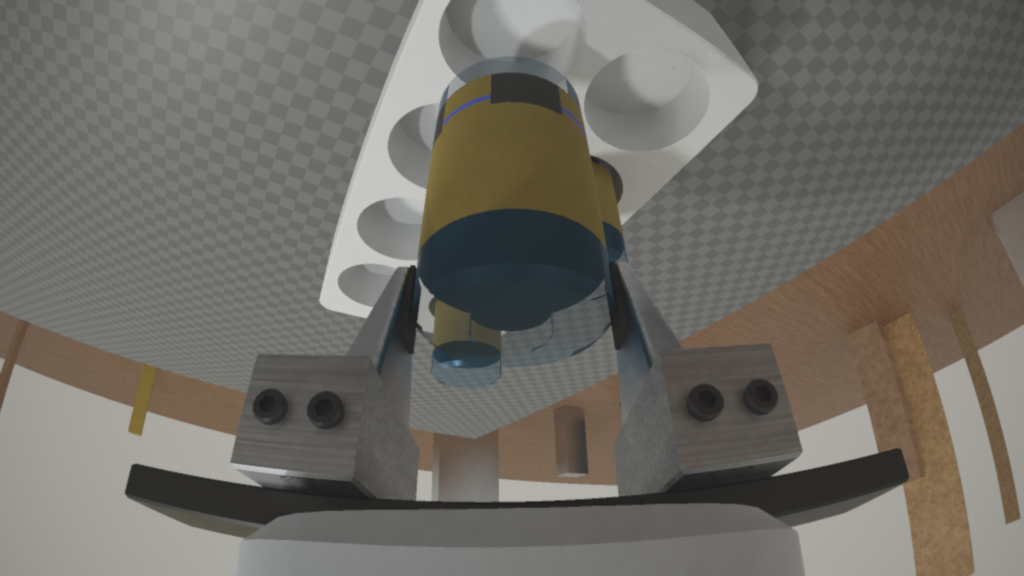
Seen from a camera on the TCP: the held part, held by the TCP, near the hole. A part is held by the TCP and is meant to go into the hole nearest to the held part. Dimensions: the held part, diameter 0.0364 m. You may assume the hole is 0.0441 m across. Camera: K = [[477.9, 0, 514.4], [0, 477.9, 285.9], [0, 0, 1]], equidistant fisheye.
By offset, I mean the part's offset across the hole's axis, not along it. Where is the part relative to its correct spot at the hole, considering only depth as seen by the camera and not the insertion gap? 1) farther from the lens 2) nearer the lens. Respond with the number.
1

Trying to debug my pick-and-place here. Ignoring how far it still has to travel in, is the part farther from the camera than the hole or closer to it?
Farther

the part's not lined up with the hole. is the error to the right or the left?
to the left
